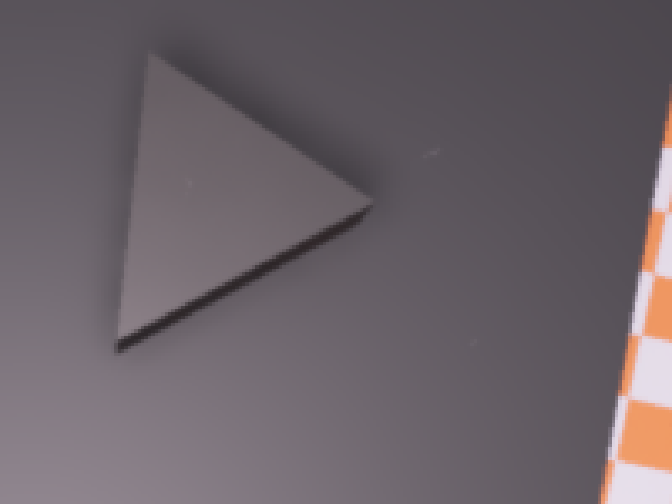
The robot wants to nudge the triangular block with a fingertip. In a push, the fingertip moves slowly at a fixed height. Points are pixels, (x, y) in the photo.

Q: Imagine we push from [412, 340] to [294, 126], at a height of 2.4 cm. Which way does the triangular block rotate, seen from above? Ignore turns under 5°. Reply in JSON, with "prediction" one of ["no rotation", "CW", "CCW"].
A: {"prediction": "CCW"}
